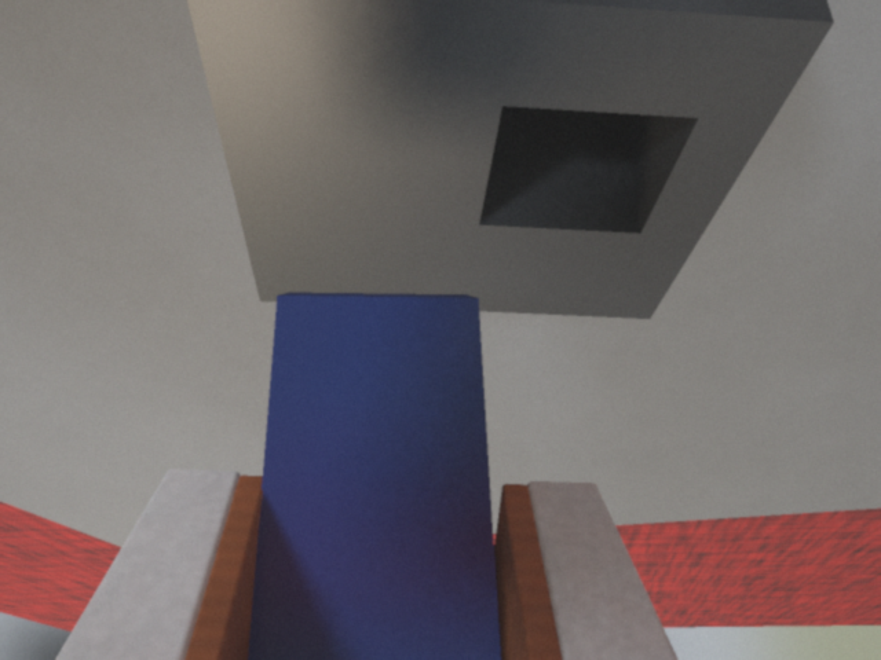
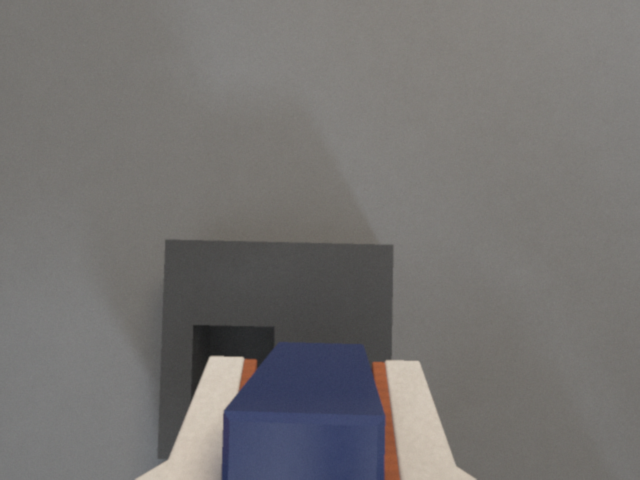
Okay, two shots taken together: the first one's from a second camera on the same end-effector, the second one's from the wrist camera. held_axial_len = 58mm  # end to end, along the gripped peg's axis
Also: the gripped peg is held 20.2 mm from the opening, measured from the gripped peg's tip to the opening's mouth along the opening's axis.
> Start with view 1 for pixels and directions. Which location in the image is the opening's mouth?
x=578, y=176

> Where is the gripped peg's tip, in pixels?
x=378, y=335

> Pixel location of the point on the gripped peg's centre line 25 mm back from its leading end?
x=375, y=614

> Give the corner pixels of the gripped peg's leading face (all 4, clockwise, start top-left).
x=289, y=292, x=467, y=294, x=451, y=371, x=302, y=370

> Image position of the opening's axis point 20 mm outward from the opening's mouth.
x=594, y=341

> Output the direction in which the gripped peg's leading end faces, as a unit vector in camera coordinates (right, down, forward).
[-0.03, -0.88, 0.48]

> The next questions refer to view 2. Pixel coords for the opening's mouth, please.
x=232, y=366

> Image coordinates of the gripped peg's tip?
x=320, y=384

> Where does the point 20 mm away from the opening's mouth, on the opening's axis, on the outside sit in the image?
x=218, y=383

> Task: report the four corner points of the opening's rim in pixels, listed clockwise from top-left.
x=193, y=324, x=274, y=326, x=272, y=409, x=190, y=407

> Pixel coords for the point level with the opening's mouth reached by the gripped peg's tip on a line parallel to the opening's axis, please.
x=319, y=367

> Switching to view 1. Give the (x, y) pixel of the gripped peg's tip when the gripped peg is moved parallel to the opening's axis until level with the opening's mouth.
x=387, y=167

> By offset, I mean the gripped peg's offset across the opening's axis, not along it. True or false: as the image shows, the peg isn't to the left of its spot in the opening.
False

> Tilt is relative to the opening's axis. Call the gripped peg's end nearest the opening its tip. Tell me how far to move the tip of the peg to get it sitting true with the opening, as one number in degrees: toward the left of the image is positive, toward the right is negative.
-2.3°

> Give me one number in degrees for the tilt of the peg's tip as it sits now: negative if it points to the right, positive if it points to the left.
+2.3°

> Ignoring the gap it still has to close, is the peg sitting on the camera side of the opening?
Yes

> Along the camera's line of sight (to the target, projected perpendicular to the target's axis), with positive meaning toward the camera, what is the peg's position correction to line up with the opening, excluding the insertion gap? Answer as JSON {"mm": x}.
{"mm": -2.5}
